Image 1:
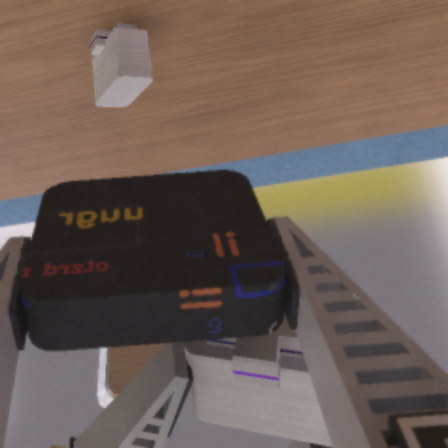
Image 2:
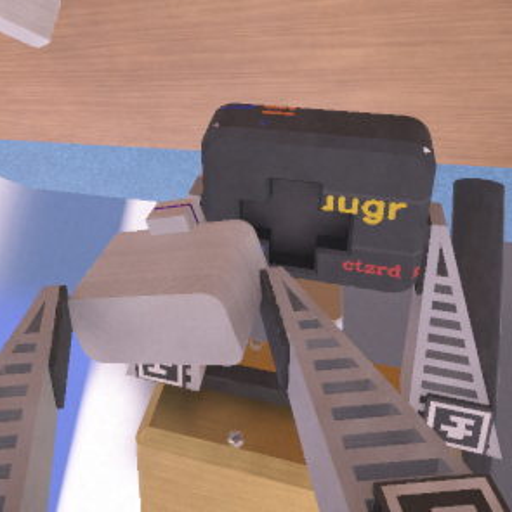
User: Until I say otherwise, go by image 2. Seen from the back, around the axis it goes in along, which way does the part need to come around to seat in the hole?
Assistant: Clockwise

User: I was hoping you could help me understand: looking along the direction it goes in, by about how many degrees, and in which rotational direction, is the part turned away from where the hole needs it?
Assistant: 19° counterclockwise

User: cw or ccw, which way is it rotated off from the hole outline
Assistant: ccw

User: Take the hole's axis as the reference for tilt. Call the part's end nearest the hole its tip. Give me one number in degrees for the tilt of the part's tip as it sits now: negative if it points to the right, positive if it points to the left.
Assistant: -5°

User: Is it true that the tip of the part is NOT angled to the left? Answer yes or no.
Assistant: yes

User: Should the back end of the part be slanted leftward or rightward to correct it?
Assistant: It should be slanted rightward.

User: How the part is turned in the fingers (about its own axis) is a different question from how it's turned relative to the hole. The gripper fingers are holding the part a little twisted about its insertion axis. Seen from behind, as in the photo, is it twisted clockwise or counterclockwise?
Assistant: Counterclockwise

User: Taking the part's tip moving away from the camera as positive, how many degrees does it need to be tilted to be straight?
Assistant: -2°

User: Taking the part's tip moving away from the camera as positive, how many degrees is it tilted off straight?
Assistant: 2°

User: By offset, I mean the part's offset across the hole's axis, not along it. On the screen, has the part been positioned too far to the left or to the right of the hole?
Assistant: It has been positioned too far to the left.

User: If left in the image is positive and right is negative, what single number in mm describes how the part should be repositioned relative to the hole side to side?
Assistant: -23.6 mm

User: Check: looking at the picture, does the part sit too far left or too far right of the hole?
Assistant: Too far left
